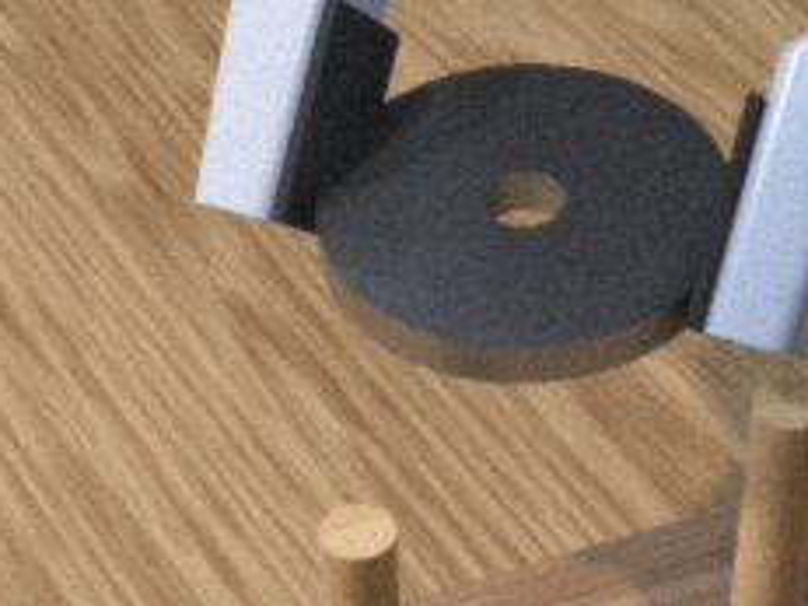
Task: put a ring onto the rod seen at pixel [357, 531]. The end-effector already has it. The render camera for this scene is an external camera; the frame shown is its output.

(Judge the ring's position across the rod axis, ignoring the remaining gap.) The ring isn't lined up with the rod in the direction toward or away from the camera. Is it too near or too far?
Too far
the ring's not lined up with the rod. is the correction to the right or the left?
to the left
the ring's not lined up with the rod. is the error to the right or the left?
to the right
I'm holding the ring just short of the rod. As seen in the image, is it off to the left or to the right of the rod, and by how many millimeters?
To the right, 15.7 mm
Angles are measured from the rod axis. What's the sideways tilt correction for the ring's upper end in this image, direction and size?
Right, 2°
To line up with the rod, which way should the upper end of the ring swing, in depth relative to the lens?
Away from the lens
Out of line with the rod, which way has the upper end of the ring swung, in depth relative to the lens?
Toward the lens
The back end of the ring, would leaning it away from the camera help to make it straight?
Yes
